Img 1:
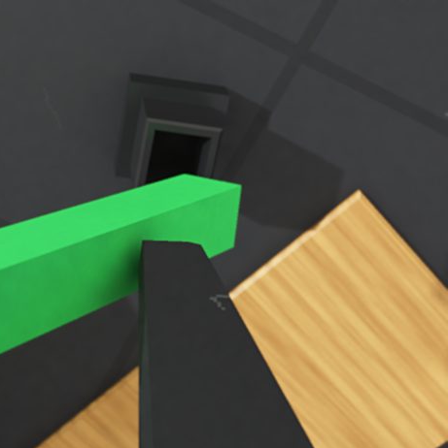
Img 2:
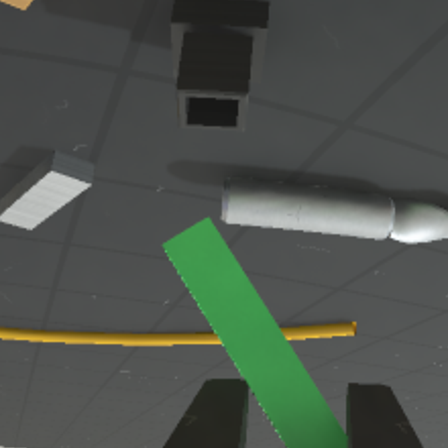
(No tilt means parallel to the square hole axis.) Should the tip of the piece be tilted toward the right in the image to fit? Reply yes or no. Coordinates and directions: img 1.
no
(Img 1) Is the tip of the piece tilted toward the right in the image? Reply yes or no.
yes
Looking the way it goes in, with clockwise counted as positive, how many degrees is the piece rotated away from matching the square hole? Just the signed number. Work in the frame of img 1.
-6
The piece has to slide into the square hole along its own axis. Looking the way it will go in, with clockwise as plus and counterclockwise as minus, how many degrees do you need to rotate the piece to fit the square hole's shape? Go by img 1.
+6°
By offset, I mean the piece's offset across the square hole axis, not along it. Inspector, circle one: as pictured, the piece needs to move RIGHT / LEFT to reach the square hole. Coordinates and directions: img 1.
Left
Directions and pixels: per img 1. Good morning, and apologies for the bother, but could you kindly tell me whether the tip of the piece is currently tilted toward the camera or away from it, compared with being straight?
Away
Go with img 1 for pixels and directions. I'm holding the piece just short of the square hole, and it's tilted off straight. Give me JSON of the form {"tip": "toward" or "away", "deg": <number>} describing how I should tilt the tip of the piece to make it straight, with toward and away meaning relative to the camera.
{"tip": "toward", "deg": 20}
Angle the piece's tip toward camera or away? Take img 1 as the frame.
toward
